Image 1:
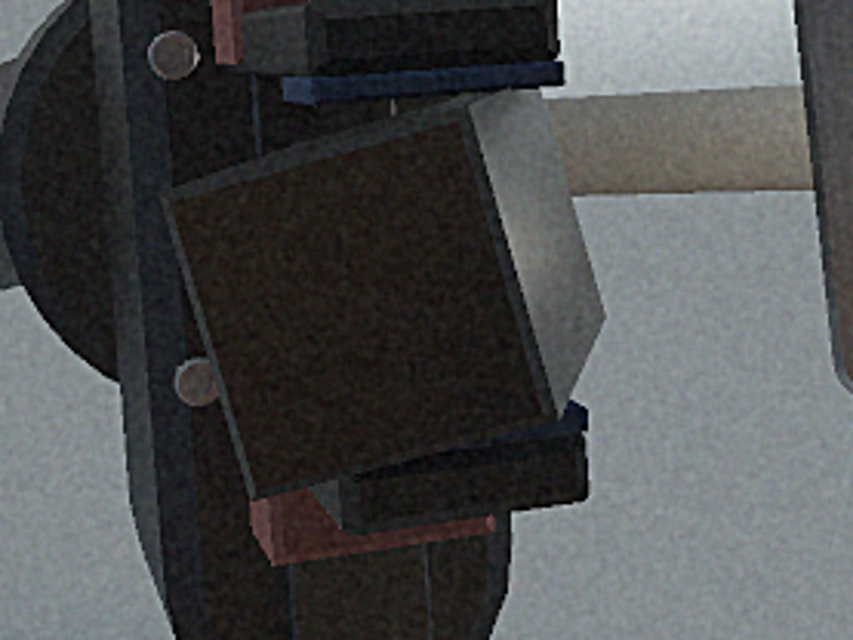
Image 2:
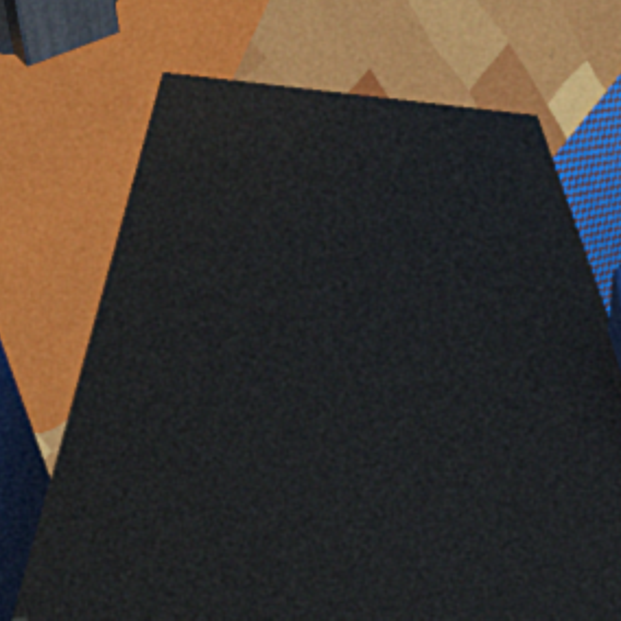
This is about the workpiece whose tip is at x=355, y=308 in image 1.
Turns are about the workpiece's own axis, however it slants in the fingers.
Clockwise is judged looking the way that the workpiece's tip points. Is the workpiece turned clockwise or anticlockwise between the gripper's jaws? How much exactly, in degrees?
Clockwise, 12 degrees

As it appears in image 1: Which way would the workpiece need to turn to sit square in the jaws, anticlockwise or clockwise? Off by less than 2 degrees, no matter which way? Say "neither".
Clockwise

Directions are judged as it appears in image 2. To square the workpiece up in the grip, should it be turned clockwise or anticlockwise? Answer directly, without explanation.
Anticlockwise

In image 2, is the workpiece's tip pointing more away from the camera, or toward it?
Away
